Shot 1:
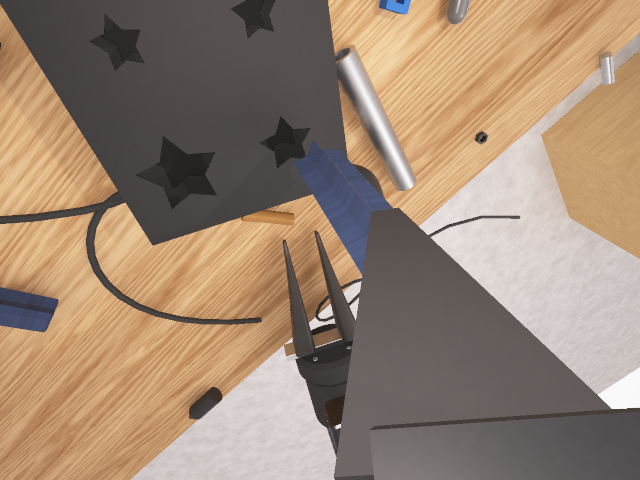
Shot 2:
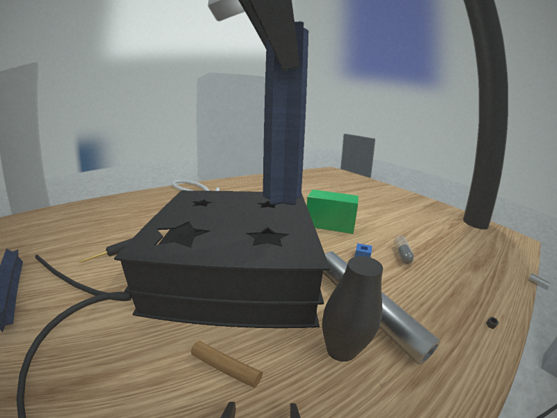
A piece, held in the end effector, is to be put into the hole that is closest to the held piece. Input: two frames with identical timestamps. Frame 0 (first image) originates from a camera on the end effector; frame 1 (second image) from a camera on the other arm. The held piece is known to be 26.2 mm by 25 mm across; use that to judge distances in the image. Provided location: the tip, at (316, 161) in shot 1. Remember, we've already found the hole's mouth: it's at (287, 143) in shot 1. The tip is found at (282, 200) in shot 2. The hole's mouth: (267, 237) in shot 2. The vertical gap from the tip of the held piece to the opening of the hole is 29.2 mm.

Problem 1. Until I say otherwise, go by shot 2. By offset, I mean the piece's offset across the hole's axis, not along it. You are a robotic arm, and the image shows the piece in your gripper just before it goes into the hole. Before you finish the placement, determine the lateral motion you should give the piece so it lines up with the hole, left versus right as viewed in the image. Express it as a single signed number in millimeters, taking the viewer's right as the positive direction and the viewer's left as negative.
-9.4 mm
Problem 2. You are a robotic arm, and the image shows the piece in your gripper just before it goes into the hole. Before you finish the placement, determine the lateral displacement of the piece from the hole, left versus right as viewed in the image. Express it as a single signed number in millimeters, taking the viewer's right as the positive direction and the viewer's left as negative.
+9.4 mm
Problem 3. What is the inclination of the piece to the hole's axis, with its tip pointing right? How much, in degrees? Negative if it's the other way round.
0
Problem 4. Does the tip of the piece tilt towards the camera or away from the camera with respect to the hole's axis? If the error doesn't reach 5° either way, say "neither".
neither
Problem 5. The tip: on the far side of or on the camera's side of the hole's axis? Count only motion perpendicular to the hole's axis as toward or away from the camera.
camera's side
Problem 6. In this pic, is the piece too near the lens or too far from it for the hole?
Too near
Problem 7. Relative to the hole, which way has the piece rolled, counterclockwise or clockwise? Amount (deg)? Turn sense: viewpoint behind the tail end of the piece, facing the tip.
0°
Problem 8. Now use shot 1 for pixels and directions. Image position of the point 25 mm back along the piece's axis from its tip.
(331, 181)
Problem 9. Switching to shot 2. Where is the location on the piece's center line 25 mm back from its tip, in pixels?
(283, 163)
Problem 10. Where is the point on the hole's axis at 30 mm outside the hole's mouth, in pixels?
(268, 197)
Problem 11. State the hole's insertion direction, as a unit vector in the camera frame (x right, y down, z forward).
[-0.04, 0.93, 0.36]
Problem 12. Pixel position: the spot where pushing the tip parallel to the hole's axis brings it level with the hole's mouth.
(280, 239)
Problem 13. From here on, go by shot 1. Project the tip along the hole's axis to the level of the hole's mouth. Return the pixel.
(302, 143)
